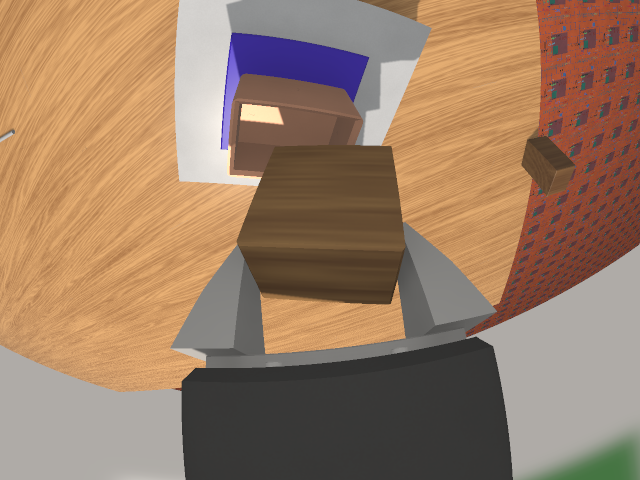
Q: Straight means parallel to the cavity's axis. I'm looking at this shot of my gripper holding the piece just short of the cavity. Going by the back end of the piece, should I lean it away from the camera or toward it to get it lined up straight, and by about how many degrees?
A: Away from the camera, 2.9°

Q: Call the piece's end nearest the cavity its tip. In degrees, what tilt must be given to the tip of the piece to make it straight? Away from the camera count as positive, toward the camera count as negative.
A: -2.9°

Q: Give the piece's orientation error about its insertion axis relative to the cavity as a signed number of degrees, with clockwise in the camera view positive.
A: -19.1°

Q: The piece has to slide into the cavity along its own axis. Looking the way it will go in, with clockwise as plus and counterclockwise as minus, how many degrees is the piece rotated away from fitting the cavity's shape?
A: -19.1°

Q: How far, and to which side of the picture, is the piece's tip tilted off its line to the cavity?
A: 13.7° to the right

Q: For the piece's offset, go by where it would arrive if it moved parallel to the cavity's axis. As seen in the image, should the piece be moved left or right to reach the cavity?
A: Left

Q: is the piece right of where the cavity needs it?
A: yes

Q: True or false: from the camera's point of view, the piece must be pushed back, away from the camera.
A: False

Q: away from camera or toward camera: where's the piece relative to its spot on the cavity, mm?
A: away from camera, 16.7 mm

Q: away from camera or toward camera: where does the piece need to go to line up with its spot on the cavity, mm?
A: toward camera, 16.7 mm
